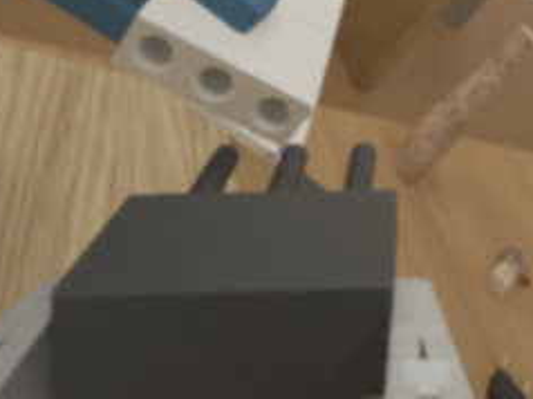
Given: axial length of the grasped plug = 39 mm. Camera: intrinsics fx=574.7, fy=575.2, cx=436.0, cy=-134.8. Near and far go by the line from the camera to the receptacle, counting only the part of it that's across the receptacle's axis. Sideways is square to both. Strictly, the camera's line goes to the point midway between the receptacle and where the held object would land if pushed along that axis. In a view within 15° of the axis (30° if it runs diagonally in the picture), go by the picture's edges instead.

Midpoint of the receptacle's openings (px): (213, 84)
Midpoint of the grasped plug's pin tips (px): (295, 156)
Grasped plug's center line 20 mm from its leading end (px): (267, 231)
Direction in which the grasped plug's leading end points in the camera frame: [-0.05, -0.03, 1.00]
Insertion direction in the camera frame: [-0.01, -0.31, 0.95]
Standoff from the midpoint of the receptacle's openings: 6.3 mm
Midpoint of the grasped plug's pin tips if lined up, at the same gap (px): (200, 109)
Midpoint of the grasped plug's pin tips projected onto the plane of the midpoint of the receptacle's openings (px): (302, 129)

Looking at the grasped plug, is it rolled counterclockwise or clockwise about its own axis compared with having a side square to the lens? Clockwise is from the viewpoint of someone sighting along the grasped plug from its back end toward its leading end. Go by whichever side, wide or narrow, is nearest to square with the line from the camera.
Counterclockwise

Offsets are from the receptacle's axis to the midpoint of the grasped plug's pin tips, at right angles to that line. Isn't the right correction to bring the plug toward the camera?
Yes

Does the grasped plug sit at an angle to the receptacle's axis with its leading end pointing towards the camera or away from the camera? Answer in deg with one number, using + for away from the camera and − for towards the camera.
16

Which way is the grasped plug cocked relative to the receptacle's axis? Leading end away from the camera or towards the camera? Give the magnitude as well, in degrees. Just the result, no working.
16 degrees away

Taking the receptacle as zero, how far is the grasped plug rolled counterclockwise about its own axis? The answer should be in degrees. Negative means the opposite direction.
33

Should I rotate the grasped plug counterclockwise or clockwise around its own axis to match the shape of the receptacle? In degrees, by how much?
33 degrees clockwise

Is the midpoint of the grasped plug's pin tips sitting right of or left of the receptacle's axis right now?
Right
